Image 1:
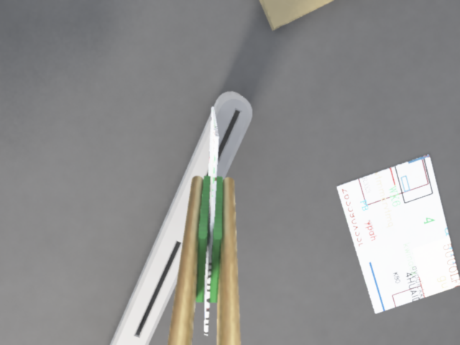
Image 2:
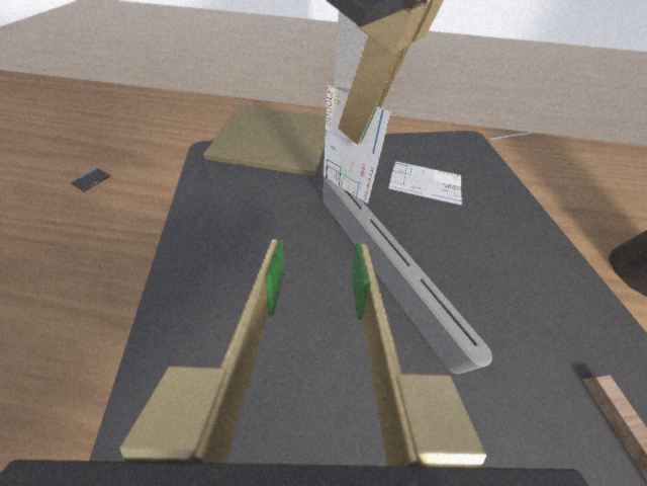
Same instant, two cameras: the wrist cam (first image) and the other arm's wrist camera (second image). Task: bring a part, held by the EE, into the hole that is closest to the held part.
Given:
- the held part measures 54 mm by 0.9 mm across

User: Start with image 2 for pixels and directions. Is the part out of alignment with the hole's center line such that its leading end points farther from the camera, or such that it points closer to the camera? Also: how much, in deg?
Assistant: 1° closer
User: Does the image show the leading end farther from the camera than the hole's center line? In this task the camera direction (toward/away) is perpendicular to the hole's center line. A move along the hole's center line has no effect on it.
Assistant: No
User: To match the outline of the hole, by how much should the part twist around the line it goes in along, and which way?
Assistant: Clockwise, 21°.
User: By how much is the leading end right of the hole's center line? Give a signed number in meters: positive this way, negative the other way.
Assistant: -0.0009
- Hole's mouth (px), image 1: (213, 166)
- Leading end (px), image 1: (209, 166)
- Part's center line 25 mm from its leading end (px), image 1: (210, 180)
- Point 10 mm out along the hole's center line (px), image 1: (213, 171)
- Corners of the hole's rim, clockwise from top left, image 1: (235, 109), (240, 112), (192, 219), (187, 217)
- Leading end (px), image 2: (344, 189)
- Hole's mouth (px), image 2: (345, 190)
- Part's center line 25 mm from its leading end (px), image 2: (347, 168)
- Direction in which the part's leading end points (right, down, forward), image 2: [-0.05, 0.58, 0.81]
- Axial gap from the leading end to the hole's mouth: 0.0015 m
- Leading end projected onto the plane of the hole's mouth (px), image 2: (344, 190)
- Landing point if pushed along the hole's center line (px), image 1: (209, 165)
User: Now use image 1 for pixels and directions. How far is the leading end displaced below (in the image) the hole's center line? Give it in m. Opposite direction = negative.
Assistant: -0.0002
